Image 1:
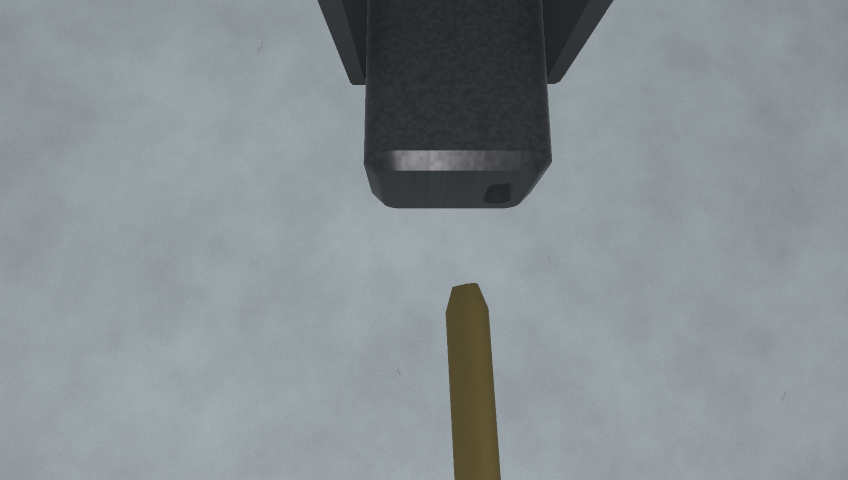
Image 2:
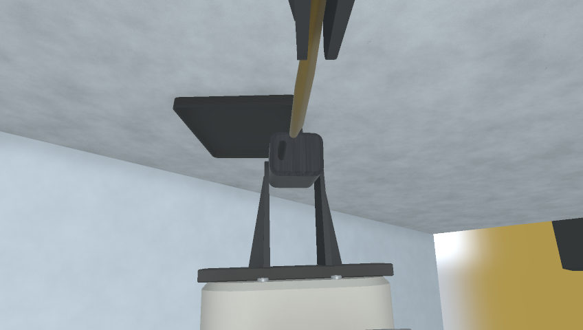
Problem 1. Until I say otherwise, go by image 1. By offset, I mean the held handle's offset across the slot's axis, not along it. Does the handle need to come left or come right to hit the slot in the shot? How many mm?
Right, 5.9 mm

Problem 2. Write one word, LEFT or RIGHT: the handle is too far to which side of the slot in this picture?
LEFT

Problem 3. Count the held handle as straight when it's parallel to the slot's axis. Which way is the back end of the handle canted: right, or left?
It's canted right.

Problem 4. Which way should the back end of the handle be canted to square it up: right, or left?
It should be canted left.

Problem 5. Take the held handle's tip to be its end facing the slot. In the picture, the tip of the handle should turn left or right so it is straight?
right

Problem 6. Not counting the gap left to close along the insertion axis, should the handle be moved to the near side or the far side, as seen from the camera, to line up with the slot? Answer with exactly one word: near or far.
near

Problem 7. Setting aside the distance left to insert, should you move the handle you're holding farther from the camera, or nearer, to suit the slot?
Nearer
